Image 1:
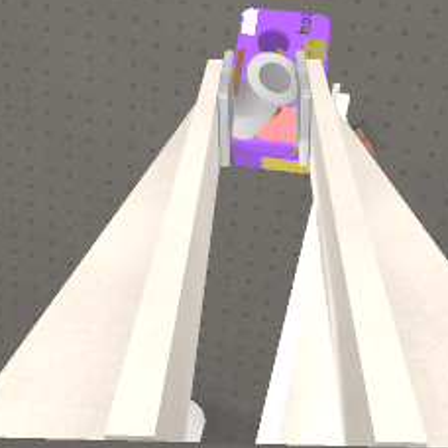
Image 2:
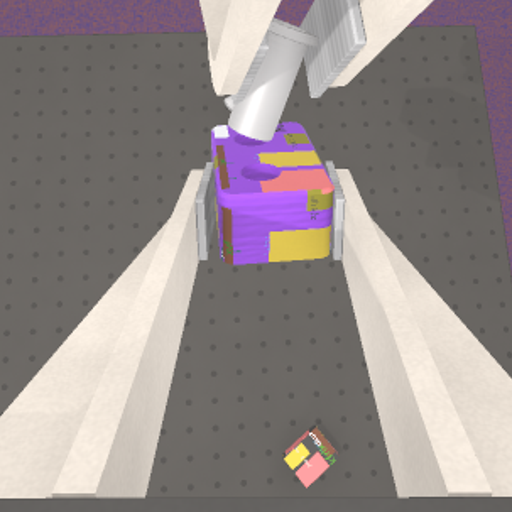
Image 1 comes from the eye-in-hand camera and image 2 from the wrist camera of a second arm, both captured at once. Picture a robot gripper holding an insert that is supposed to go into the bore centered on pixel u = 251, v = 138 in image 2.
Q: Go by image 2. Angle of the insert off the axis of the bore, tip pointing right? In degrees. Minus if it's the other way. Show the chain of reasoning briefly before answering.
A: Tip at (250, 130)
20 mm back along its center line: (279, 49)
If it were straight, that would be at (249, 46)
The difference has a component of 30.6 px right
At about 4.49 px/mm, that's 30.6 / 4.49 = 6.8 mm
Its tail end leans asin(6.8 / 20) = 20° that way, so its tip points left
Answer: -20

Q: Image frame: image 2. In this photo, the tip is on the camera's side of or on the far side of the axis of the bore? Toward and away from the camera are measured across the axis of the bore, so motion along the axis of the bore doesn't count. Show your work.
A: Image 2: tip at (250, 130), bore at (251, 138)
Image 1: tip at (242, 121), bore at (273, 42)
Let g be the gap along the axis, d the offset away from image 2's camera, and s the offset to the right in image 2
s ≈ -0.4 mm
In image 2 it looks 1.9 mm out along the axis: 0.92 g + 0.38 d = 1.9
In image 1 it looks -22.8 mm out along the axis: 0.56 g + 0.81 d - 0.16 s = -22.8
Solving: g = 19.2 mm, d = -41.5 mm
Answer: Camera's side

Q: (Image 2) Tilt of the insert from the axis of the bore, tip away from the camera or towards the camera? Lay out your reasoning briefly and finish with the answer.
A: If it were straight, the insert would be seen about 68° from end-on
It's seen about 75° from end-on
Its tail end leans 75 - 68 = 7° away from the camera, so its tip points towards the camera
Answer: Towards
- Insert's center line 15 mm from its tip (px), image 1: (260, 97)
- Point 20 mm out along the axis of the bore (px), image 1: (274, 6)
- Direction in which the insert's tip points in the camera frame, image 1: [-0.32, 0.49, 0.81]
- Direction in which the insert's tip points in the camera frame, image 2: [-0.34, 0.88, 0.32]
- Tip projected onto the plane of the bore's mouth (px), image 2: (250, 201)
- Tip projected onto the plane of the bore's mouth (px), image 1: (244, 149)

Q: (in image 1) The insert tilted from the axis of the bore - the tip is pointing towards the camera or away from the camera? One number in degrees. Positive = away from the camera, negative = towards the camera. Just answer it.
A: -1
